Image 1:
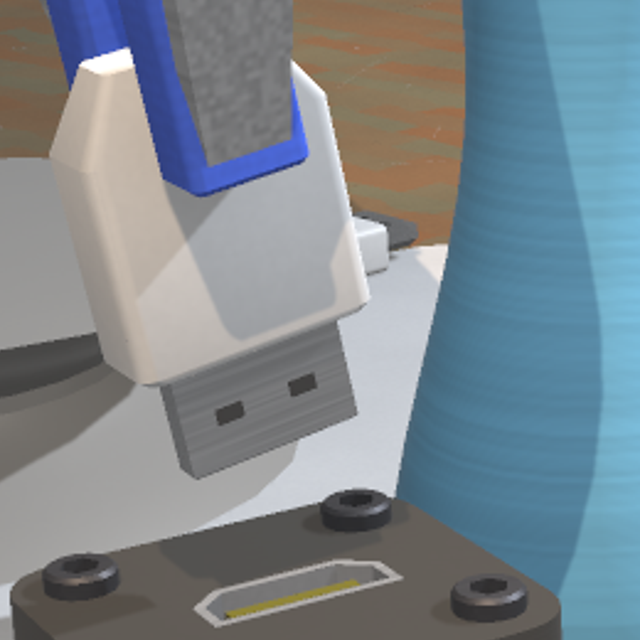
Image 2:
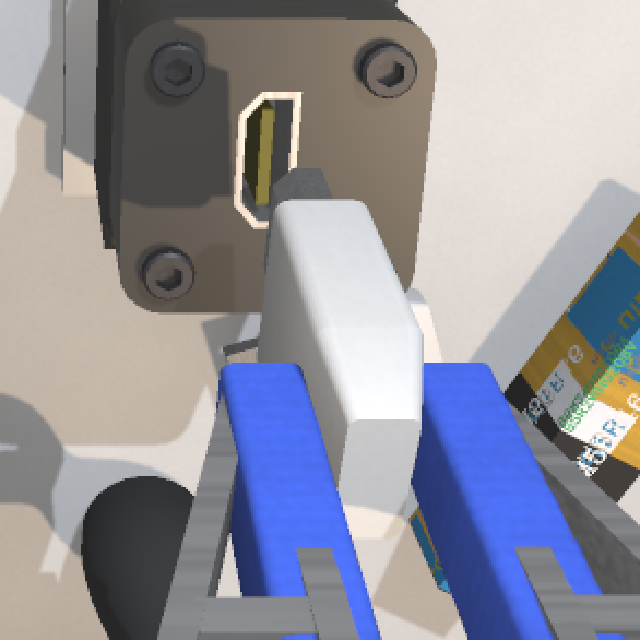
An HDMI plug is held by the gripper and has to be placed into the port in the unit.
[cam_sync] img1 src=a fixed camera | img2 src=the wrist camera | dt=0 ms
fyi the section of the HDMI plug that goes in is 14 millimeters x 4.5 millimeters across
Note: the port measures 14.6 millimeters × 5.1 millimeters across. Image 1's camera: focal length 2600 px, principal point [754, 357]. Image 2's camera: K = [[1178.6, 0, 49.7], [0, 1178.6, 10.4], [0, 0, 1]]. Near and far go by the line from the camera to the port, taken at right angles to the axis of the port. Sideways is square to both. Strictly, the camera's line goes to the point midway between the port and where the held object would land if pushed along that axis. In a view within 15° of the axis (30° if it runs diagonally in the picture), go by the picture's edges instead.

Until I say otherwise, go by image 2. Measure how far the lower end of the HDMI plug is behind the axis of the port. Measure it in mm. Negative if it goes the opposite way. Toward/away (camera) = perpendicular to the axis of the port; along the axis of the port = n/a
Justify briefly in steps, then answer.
Image 2: leading end at [289, 225], port at [266, 160]
Image 1: leading end at [266, 440], port at [293, 589]
Let g be the gap along the axis, d the offset away from image 2's camera, and s the offset to the right in image 2
s ≈ -0.7 mm
In image 2 it looks 6.7 mm out along the axis: 0.44 g + 0.9 d + 0.01 s = 6.7
In image 1 it looks 11.6 mm out along the axis: 0.92 g - 0.3 d - 0.25 s = 11.6
Solving: g = 12.8 mm, d = 1.2 mm
Answer: 1.2

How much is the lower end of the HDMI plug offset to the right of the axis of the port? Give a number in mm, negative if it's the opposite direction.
-0.7

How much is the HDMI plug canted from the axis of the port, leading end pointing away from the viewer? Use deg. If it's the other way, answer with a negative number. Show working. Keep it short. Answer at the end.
If it were straight, the HDMI plug would be seen about 29° from end-on
It's seen about 38° from end-on
Its rear end leans 38 - 29 = 9° away from the viewer, so its leading end points toward the viewer
Answer: -9
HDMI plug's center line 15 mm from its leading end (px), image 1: [222, 262]
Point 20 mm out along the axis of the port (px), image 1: [277, 349]
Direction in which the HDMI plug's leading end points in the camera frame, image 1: [0.14, 0.90, 0.40]
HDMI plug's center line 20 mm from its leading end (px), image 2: [336, 366]
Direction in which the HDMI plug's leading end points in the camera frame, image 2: [-0.02, -0.44, 0.90]
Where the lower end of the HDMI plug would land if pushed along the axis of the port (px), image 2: [265, 172]
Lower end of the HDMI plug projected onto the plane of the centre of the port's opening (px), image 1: [276, 593]
